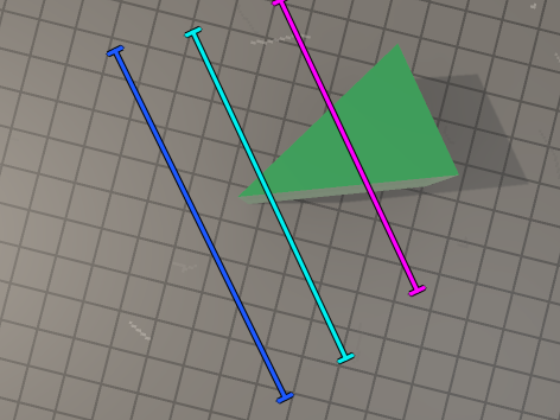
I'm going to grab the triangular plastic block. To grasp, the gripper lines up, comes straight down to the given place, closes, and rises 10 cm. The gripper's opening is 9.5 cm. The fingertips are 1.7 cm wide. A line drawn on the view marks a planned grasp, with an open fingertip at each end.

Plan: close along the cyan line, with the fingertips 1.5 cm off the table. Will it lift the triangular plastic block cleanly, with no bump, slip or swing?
Yes.
